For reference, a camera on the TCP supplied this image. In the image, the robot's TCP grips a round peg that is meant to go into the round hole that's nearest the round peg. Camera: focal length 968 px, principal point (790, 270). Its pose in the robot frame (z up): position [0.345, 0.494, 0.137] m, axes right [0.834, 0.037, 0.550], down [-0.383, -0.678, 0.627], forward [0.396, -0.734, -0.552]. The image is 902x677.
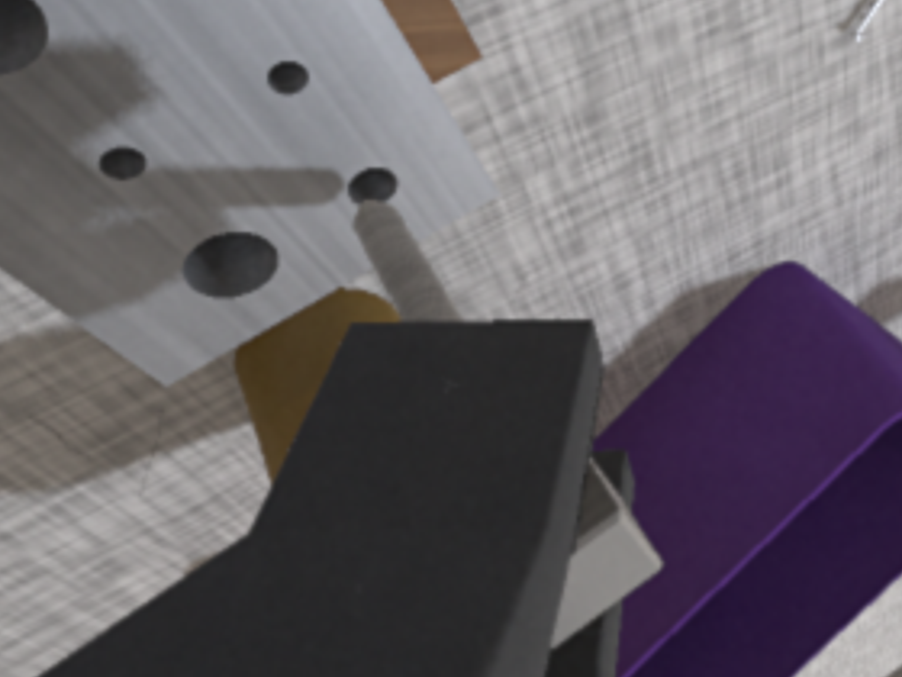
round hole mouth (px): (373, 187)
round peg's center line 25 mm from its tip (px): (449, 349)
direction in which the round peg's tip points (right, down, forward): [-0.57, -0.59, 0.58]
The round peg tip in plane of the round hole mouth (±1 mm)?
no
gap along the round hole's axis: 4.2 mm
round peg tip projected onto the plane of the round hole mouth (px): (357, 185)
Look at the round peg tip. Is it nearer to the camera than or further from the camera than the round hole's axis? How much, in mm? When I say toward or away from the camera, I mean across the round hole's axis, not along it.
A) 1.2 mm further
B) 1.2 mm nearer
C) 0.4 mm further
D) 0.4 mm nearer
B
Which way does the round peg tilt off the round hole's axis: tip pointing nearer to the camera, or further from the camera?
further
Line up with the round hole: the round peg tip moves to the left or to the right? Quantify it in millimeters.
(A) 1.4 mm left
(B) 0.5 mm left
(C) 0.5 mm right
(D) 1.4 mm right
D
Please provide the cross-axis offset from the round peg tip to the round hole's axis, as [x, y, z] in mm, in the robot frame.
[1.5, -1.0, 0.0]
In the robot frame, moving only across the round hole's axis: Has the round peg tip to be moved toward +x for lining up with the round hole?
yes
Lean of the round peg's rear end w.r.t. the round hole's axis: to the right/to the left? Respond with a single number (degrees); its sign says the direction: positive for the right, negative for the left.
+1
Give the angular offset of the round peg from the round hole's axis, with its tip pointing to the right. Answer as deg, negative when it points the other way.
-1
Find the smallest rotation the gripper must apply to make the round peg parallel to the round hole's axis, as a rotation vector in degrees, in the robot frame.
[3, -1, 0]
